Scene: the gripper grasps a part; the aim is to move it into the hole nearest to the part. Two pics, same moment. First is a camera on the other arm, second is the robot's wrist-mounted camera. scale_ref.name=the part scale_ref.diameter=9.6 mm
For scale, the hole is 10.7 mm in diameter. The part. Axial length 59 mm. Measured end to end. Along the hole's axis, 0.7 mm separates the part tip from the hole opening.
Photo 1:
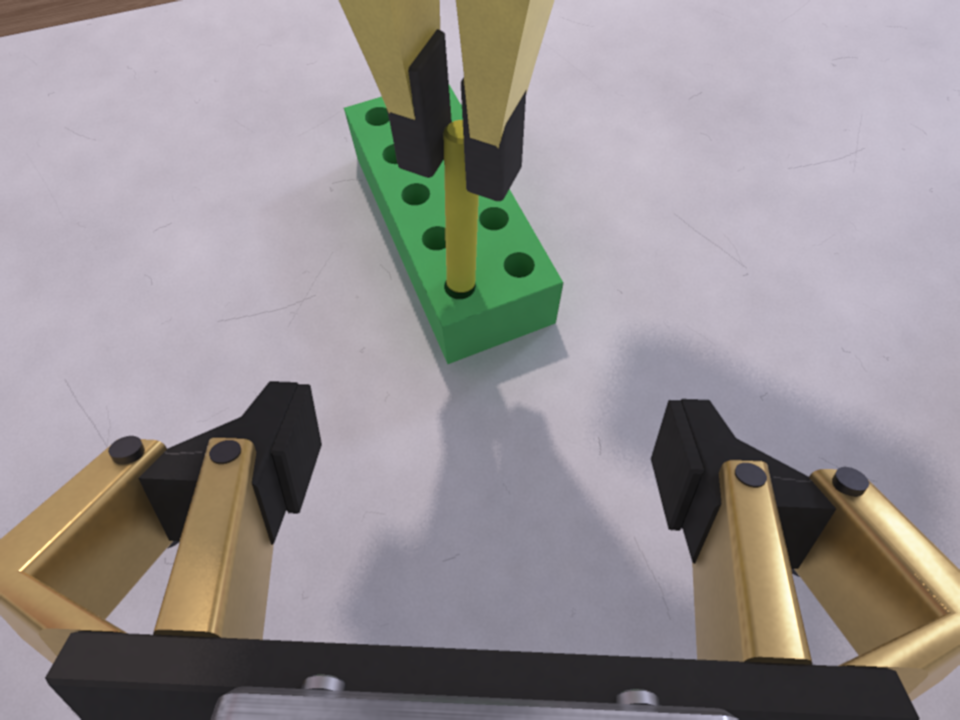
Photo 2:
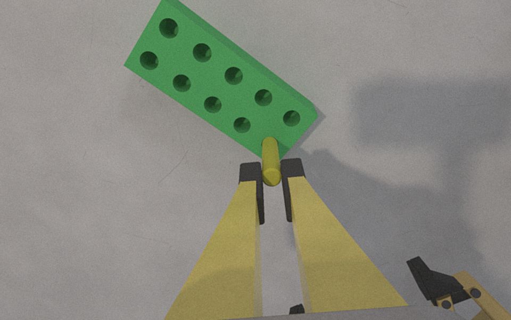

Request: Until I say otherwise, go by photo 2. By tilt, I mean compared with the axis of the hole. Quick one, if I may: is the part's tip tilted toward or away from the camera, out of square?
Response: Away

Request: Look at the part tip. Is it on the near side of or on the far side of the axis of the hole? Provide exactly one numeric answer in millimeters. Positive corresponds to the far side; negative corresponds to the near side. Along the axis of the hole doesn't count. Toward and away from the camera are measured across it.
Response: -0.9

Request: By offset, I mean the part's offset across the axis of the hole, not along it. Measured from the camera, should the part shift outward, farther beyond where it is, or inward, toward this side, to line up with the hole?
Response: Outward
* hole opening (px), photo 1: (459, 286)
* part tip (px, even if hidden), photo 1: (460, 282)
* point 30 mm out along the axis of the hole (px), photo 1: (454, 228)
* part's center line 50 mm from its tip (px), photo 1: (462, 158)
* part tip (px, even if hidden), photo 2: (269, 143)
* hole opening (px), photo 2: (269, 144)
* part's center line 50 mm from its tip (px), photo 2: (271, 171)
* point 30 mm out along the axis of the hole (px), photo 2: (271, 166)
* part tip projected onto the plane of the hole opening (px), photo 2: (269, 143)
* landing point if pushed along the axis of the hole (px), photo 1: (461, 284)

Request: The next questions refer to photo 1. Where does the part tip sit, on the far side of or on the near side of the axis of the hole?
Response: far side

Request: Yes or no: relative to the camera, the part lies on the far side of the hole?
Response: Yes

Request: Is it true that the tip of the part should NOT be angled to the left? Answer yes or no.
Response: yes

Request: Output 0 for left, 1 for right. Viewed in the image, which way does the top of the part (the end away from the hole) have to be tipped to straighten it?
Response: 0
